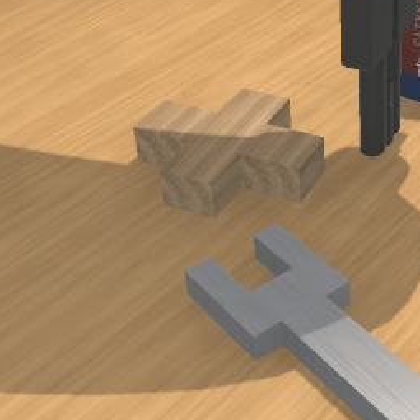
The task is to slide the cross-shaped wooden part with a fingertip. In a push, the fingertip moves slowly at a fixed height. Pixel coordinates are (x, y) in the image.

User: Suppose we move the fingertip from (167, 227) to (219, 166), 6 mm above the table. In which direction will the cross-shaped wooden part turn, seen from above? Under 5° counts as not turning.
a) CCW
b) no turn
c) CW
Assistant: b
